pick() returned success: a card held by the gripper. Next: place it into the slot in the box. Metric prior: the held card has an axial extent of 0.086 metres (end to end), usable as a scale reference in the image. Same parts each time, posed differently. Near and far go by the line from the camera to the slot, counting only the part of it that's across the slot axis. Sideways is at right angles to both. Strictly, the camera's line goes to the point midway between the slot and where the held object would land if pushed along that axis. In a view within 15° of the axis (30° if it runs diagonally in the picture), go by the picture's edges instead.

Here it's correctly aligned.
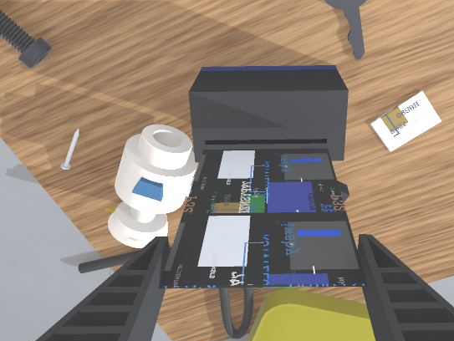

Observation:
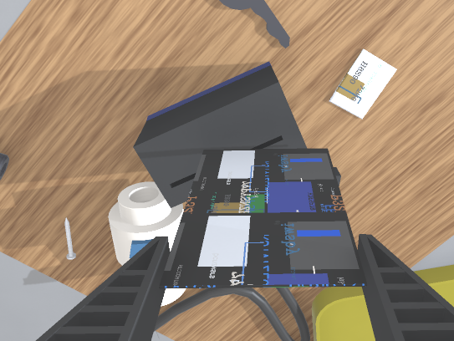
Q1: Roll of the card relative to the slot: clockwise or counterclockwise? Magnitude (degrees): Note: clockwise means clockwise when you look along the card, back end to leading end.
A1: 22 deg clockwise
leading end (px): (265, 149)
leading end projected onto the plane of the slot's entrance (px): (264, 145)

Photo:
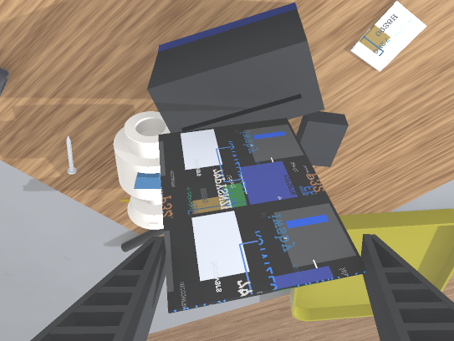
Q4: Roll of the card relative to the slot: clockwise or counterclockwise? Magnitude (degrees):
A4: 16 deg clockwise
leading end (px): (224, 126)
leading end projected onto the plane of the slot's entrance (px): (224, 112)

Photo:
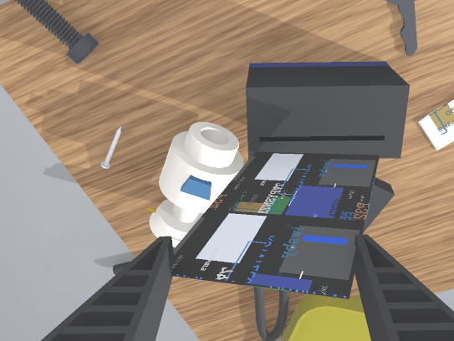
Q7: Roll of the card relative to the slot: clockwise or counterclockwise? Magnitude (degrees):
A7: 5 deg counterclockwise
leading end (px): (314, 154)
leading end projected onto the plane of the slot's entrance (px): (313, 146)

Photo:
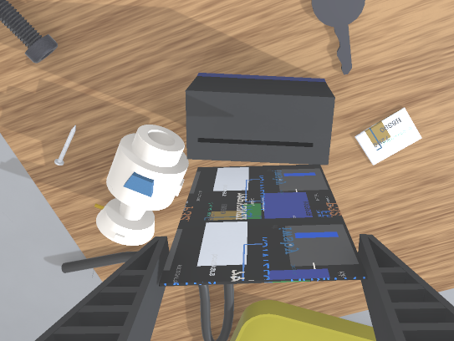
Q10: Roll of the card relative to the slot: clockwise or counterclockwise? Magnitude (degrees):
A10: 3 deg counterclockwise
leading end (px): (259, 166)
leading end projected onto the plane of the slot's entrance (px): (260, 151)

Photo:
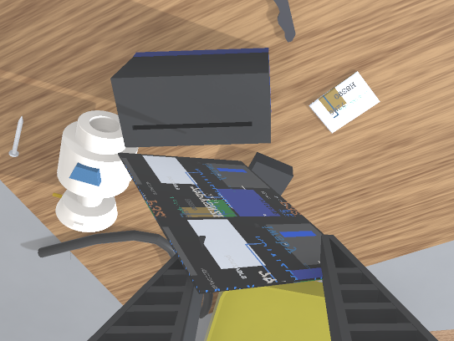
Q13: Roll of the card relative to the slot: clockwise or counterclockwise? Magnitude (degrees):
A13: 20 deg clockwise
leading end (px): (184, 157)
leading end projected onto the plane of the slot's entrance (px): (193, 133)
